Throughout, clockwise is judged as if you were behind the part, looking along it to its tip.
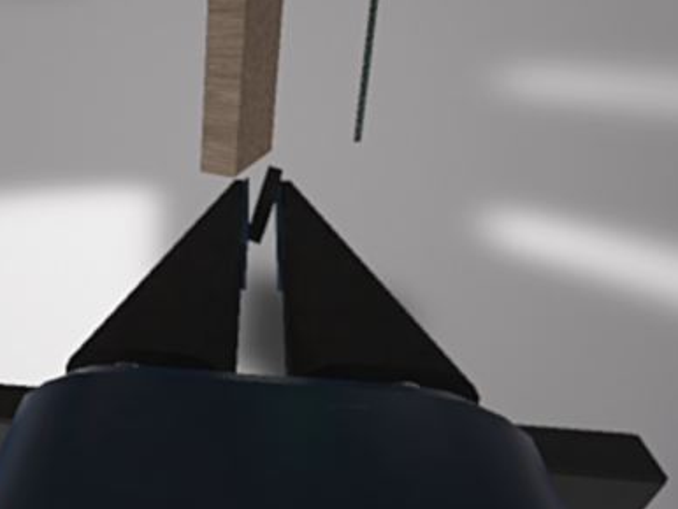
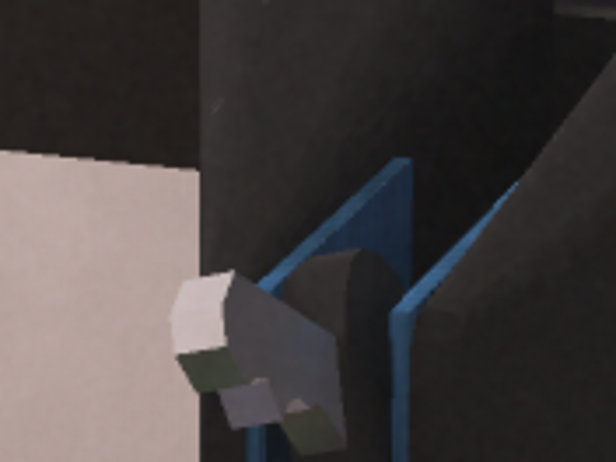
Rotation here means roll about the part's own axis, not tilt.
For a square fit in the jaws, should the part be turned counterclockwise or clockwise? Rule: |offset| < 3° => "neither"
Counterclockwise
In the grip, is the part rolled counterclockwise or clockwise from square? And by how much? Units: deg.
17.0° clockwise
